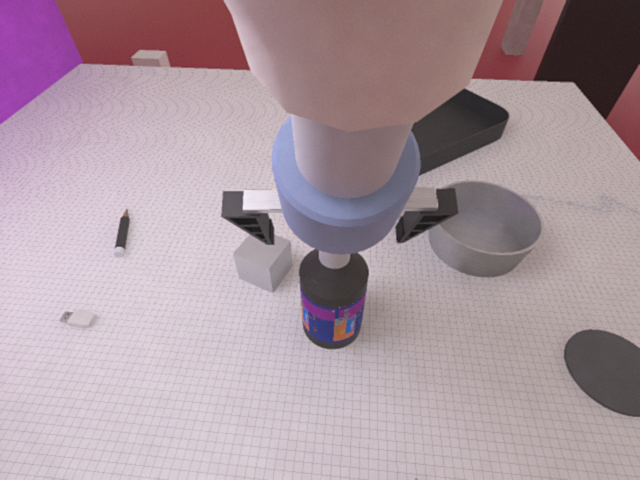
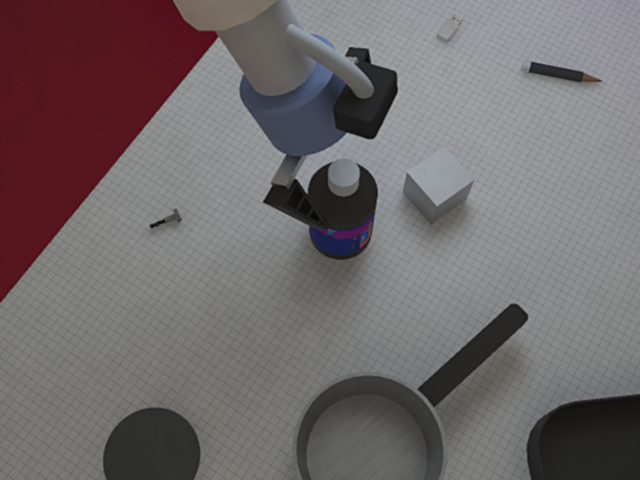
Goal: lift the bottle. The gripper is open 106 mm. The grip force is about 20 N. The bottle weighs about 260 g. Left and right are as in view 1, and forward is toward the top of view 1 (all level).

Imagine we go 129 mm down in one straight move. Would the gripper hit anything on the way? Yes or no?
Yes
